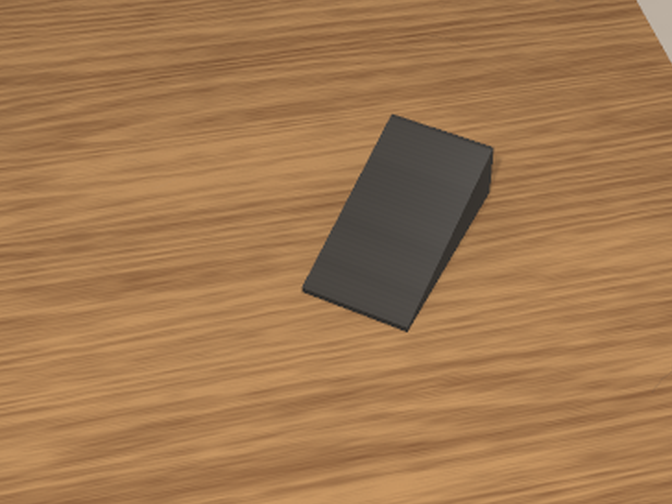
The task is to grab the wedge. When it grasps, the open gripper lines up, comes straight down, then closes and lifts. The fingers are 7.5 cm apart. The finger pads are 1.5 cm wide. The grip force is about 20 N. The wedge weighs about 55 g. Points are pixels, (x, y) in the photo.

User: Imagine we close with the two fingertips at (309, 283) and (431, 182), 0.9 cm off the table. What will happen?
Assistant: A finger hits the wedge on the way in.
